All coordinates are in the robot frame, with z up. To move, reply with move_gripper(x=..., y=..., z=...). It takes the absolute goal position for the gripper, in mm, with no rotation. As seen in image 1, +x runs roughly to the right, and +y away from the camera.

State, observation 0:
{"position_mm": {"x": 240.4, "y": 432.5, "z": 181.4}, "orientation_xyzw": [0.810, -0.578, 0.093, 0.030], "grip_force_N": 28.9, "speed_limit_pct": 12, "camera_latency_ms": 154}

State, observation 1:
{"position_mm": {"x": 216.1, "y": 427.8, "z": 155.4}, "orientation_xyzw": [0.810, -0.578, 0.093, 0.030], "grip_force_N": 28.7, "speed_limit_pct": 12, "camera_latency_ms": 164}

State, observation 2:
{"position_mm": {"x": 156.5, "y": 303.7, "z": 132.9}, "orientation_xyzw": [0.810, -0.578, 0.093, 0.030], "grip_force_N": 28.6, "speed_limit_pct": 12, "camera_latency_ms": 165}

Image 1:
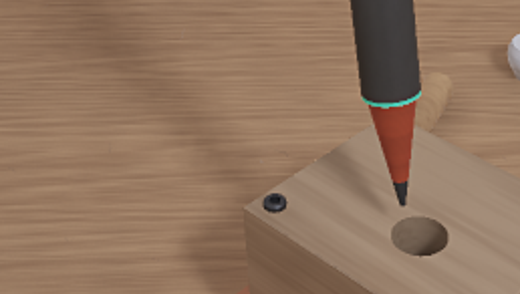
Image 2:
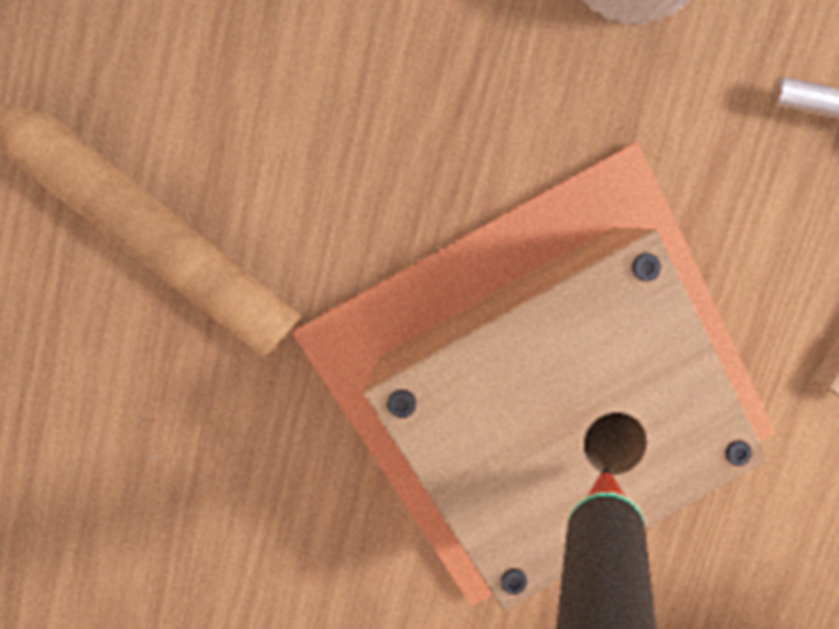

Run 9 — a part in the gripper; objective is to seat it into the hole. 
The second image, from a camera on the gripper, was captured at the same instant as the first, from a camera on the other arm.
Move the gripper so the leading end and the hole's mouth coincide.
move_gripper(x=160.6, y=301.5, z=125.2)
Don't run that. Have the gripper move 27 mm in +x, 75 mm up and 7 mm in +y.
move_gripper(x=183.5, y=310.7, z=207.9)
